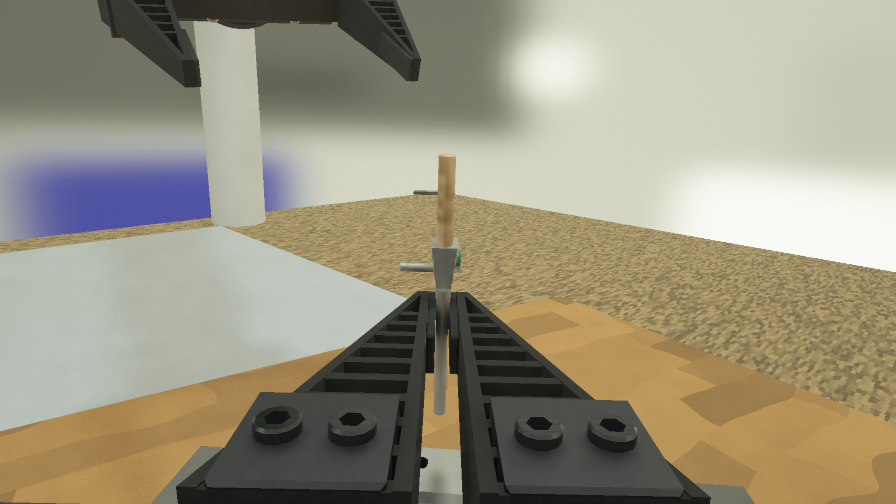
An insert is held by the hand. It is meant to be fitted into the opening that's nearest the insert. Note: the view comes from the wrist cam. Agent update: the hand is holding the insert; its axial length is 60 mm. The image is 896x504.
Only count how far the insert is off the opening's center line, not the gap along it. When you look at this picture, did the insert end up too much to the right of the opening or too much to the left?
right

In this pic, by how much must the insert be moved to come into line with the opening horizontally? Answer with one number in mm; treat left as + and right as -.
+3.9 mm

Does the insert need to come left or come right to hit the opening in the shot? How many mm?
Left, 3.9 mm

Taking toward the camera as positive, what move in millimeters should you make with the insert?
6.9 mm

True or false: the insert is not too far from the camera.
False
